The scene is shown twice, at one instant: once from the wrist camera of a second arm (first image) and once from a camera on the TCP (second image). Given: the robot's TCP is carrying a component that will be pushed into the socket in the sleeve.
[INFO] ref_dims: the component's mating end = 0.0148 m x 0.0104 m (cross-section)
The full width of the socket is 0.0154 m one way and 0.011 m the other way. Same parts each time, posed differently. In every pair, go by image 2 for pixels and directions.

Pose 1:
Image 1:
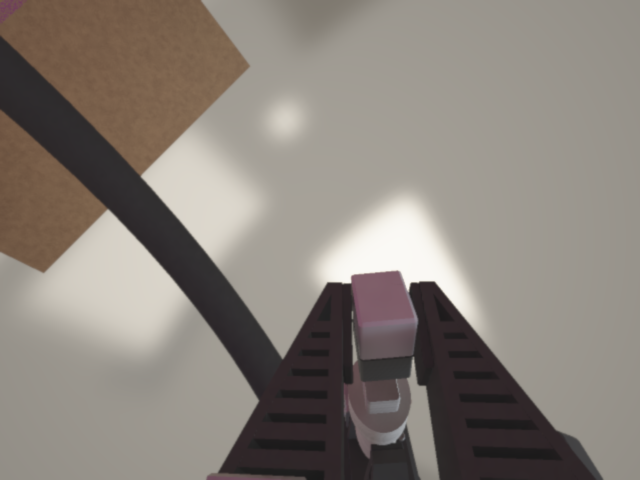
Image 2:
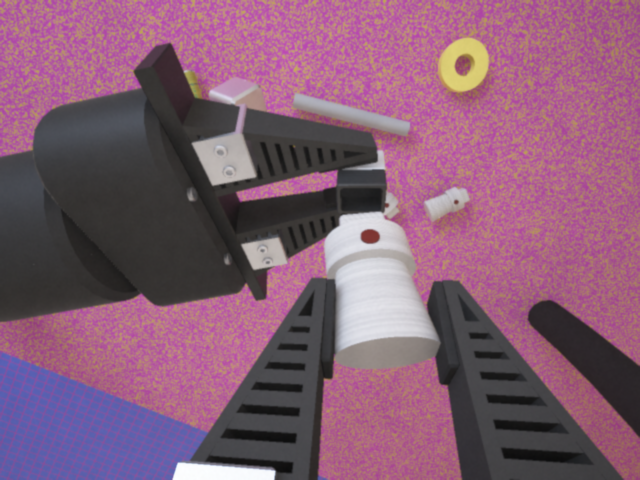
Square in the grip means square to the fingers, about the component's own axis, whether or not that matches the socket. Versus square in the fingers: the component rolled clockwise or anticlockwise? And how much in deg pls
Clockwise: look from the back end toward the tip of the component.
0 degrees
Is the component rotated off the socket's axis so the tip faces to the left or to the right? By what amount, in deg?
Left, 8 degrees
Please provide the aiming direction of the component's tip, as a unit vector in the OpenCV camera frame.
[-0.06, -0.70, 0.71]

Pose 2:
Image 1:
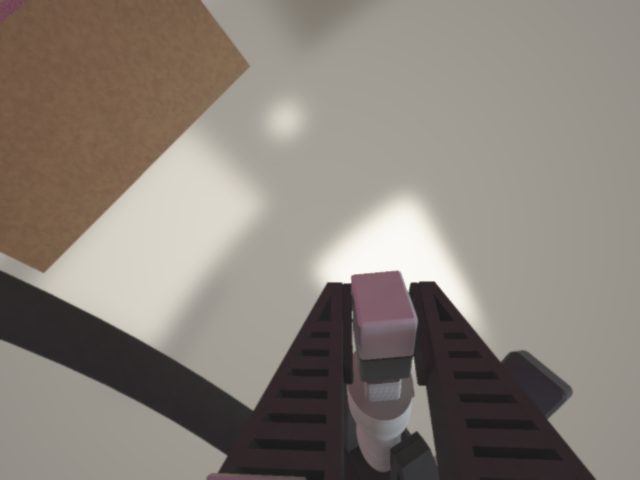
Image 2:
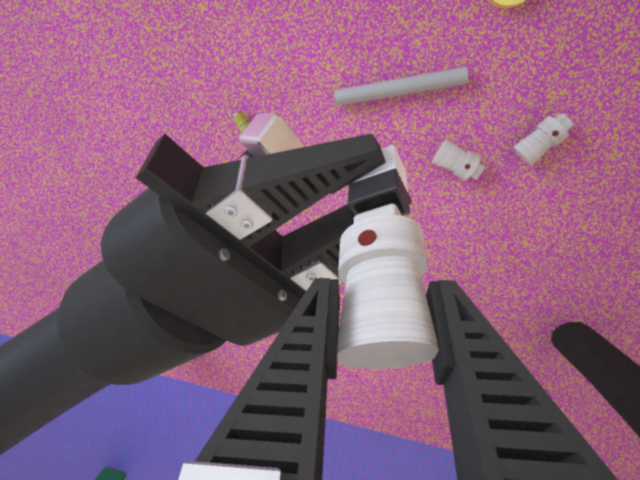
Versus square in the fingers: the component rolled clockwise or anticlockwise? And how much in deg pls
Anticlockwise, 25 degrees
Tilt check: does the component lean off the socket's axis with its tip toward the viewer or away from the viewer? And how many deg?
0 degrees
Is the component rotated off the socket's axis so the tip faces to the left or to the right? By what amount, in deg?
0 degrees
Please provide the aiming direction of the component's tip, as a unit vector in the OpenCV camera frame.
[0.09, -0.76, 0.65]

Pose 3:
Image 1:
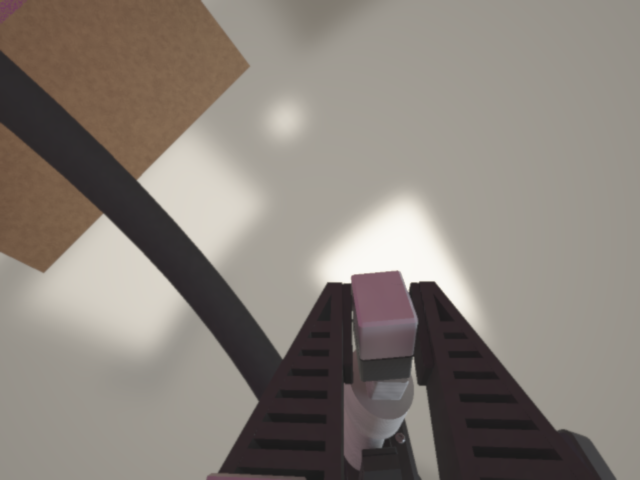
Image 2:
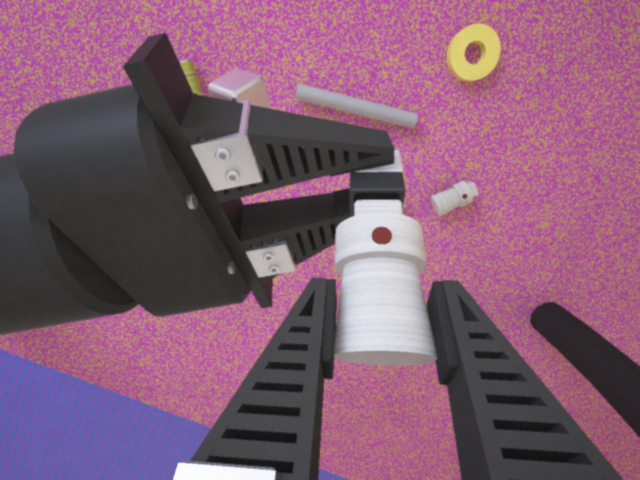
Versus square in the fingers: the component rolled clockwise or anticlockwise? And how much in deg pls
0 degrees
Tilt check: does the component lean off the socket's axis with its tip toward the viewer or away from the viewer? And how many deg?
Toward, 12 degrees
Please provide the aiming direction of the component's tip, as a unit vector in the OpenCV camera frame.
[0.05, -0.85, 0.52]

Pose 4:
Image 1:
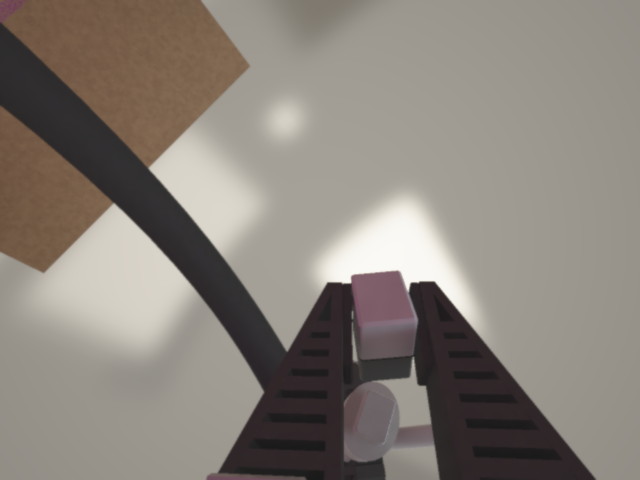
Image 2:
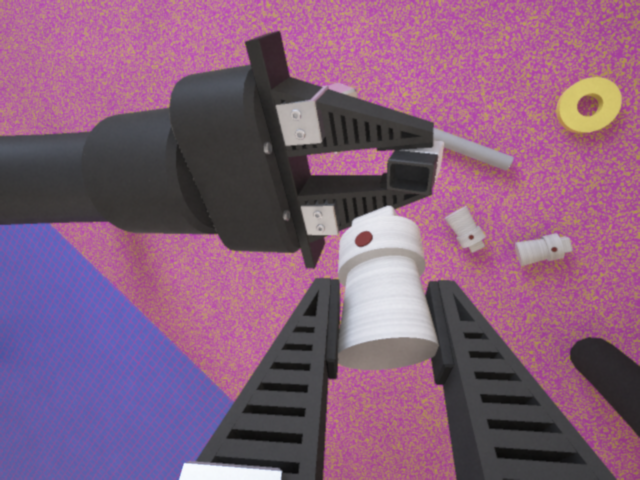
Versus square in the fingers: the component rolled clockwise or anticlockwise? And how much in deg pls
Anticlockwise, 28 degrees
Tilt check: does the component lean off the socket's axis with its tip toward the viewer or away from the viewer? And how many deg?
Toward, 2 degrees
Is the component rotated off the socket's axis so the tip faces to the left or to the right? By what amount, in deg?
Left, 22 degrees
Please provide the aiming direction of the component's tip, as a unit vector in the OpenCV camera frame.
[0.08, -0.73, 0.68]
